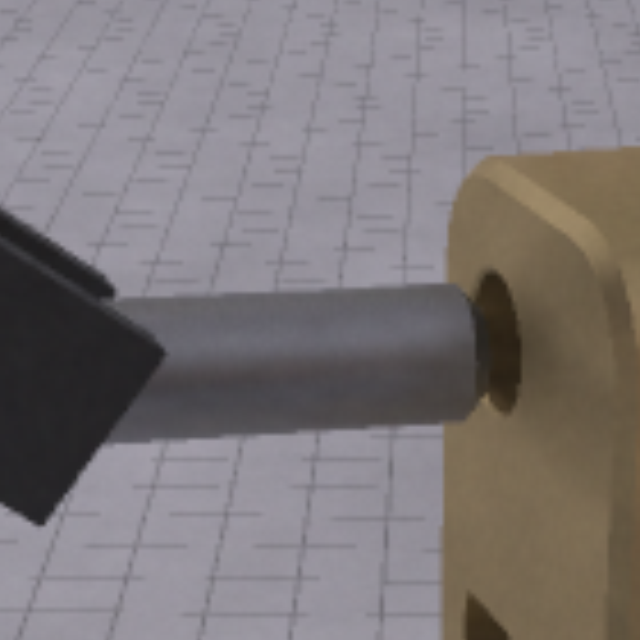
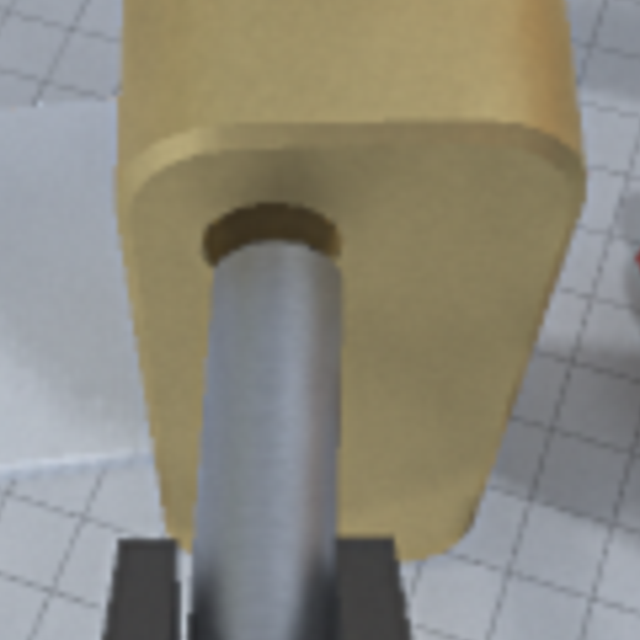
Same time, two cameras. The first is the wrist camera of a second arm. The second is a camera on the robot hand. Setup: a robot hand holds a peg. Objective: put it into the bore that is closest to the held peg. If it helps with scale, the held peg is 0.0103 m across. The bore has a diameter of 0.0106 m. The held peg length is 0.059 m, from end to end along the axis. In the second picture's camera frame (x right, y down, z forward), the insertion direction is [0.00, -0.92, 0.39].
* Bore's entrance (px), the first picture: x=494, y=342
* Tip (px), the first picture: x=476, y=351
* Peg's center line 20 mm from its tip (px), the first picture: x=207, y=366
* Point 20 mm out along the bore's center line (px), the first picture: x=231, y=367
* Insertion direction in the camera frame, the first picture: [0.93, -0.11, 0.36]
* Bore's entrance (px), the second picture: x=271, y=246
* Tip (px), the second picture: x=278, y=266
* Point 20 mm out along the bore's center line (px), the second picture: x=274, y=477
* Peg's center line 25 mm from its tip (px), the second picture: x=264, y=559
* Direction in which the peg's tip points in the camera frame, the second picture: [0.06, -0.91, 0.41]
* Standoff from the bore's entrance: 1.6 mm
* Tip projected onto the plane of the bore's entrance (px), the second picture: x=278, y=249
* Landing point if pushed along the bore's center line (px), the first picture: x=496, y=349

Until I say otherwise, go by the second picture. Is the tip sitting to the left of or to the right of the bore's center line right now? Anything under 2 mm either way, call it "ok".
ok

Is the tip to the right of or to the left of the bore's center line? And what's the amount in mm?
Right, 0.6 mm

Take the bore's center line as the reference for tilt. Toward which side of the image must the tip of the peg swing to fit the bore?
Left

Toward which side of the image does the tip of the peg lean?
Right

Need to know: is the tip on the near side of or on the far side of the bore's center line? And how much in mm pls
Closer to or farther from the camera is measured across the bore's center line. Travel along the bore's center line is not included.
Far side, 0.4 mm

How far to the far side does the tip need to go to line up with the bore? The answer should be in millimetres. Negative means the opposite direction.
-0.4

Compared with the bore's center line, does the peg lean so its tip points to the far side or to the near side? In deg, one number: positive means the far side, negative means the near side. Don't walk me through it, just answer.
1

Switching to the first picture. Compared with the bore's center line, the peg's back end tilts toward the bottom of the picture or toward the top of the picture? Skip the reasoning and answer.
Up
